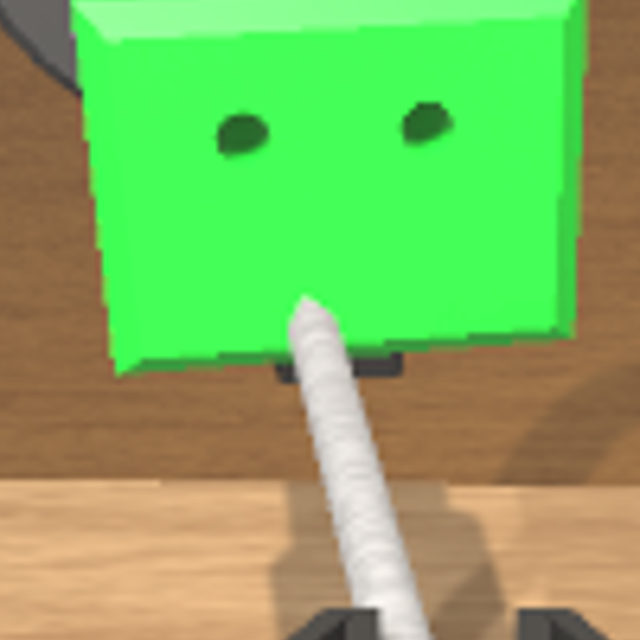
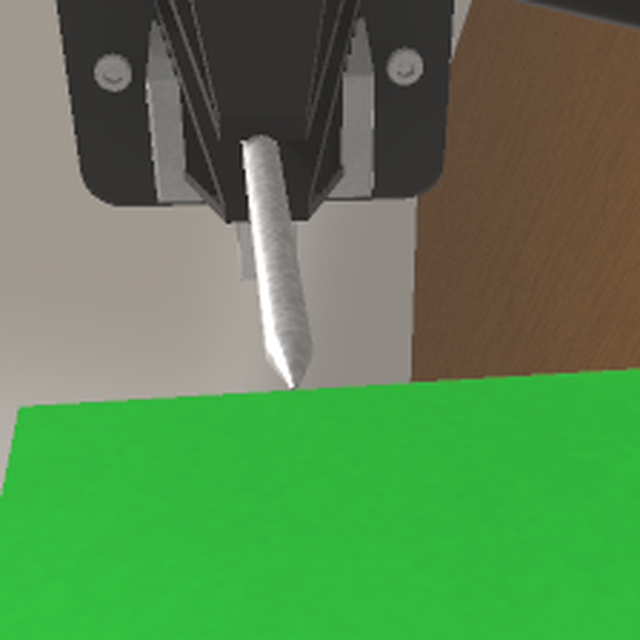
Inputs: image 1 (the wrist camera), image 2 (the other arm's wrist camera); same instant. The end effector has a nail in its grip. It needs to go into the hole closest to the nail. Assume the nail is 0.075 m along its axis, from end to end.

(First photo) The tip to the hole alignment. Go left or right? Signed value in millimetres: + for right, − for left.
-1.4
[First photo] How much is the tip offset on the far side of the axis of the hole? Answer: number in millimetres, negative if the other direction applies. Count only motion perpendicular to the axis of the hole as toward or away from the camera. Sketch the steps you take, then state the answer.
The first photo: tip at (304, 299), hole at (243, 140)
The second photo: tip at (294, 388), hole at (249, 561)
Let g be the gap along the axis, d the offset away from the first photo's camera, and s the offset to the right in the first photo
s ≈ 1.4 mm
In the first photo it looks 11.2 mm out along the axis: 0.33 g + 0.94 d - 0.01 s = 11.2
In the second photo it looks 11.4 mm out along the axis: 0.61 g - 0.15 d - 0.77 s = 11.4
Solving: g = 21.5 mm, d = 4.4 mm
Final answer: 4.4
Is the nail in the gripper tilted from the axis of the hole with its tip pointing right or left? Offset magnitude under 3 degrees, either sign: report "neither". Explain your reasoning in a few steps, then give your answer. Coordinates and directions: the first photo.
Tip at (304, 299)
30 mm back along its center line: (363, 515)
If it were straight, that would be at (363, 515)
The difference has a component of 0.0 px left
At about 17.7 px/mm, that's 0.0 / 17.7 = 0.0 mm
Its tail end leans asin(0.0 / 30) = 0° that way
Final answer: neither
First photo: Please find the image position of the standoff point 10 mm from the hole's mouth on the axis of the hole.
(255, 186)
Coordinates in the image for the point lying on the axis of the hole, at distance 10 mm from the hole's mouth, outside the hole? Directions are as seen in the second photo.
(242, 458)
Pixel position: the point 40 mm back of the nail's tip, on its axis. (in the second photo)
(263, 172)
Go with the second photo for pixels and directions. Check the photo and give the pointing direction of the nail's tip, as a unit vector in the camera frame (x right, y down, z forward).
[0.12, 0.52, -0.85]
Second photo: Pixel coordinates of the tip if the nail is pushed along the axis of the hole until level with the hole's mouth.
(323, 587)
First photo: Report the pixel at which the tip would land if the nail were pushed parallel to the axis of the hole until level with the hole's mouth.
(274, 187)
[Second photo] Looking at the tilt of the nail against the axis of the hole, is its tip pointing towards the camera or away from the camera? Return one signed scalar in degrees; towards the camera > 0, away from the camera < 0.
0
